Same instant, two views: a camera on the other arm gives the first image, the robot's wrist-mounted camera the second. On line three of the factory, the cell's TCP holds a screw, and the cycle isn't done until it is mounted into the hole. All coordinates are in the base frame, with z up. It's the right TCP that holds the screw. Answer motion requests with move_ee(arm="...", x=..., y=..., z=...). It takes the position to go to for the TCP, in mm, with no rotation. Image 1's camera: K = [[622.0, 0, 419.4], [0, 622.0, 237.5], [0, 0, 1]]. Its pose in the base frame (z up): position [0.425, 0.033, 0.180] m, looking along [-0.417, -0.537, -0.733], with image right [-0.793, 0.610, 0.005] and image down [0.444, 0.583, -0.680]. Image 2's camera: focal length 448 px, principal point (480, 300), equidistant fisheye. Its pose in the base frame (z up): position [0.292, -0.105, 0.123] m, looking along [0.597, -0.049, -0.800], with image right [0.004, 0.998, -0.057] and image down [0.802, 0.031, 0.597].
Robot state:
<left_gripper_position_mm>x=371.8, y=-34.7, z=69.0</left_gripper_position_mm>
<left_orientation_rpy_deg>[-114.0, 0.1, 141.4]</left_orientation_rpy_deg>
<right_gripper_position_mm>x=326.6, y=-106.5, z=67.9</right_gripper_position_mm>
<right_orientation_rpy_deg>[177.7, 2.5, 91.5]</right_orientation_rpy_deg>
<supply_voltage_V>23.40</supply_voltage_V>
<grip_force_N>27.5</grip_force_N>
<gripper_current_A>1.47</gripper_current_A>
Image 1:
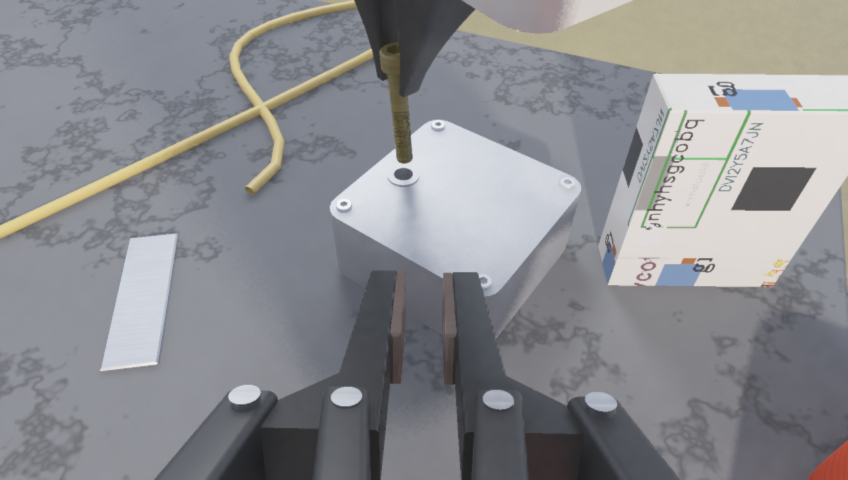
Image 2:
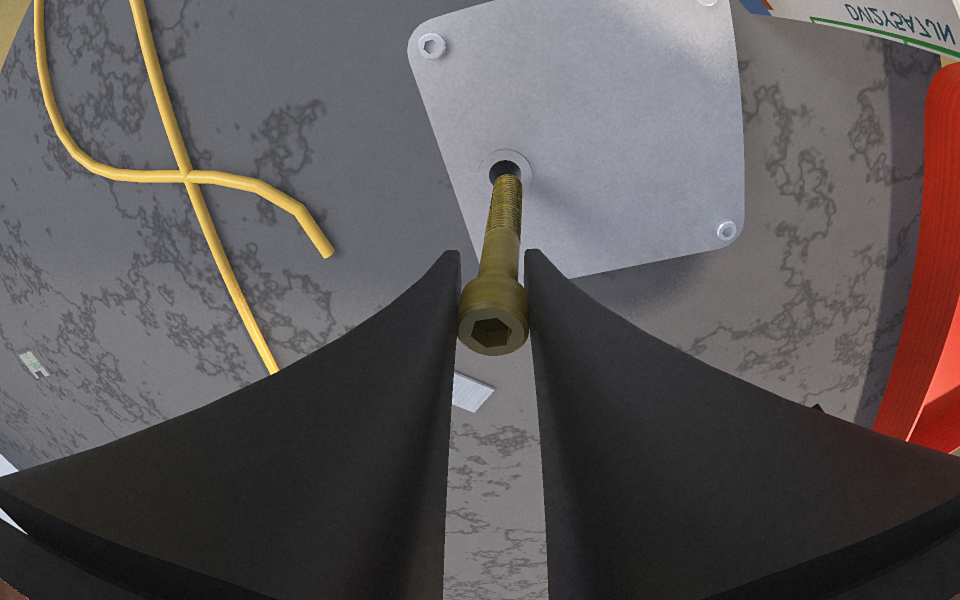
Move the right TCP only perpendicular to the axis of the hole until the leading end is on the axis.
move_ee(arm="right", x=326.9, y=-107.1, z=67.9)

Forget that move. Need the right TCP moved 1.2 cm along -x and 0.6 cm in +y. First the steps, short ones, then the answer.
Now at x=326.6, y=-106.5, z=67.9
Move by x=-12.0, y=6.0, z=0.0
x: 326.6 - 12.0 = 314.6
y: -106.5 + 6.0 = -100.5
z: 67.9 + 0.0 = 67.9
Answer: move_ee(arm="right", x=314.6, y=-100.5, z=67.9)
